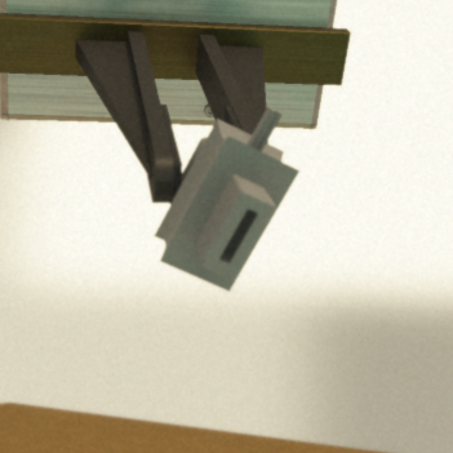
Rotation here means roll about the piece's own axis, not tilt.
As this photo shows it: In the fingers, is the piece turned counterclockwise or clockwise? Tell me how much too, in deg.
Clockwise, 24 degrees
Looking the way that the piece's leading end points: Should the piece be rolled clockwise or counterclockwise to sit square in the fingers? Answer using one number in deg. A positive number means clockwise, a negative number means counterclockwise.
+24
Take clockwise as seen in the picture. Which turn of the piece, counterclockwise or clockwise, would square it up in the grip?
Counterclockwise
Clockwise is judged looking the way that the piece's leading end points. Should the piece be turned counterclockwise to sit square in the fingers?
No
